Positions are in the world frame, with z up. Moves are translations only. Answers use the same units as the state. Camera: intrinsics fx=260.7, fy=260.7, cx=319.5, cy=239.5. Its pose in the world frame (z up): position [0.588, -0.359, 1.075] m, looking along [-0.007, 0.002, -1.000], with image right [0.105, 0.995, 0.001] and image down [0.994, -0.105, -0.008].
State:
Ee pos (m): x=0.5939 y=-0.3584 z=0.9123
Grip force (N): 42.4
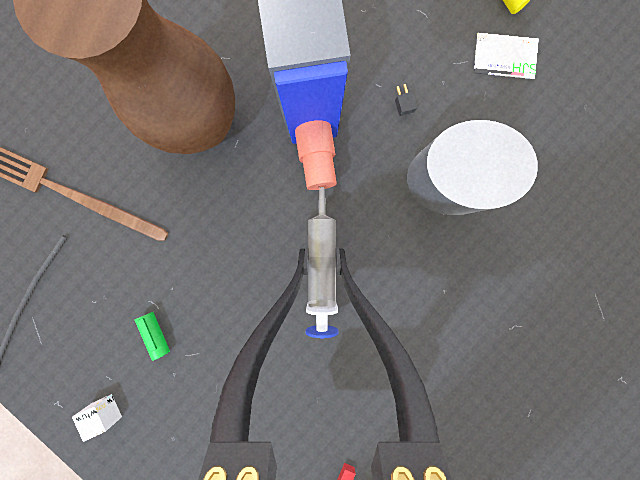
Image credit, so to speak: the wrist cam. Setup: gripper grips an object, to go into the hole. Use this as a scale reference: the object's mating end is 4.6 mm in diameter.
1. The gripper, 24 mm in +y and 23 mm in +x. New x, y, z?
x=0.6169 y=-0.3344 z=0.9123
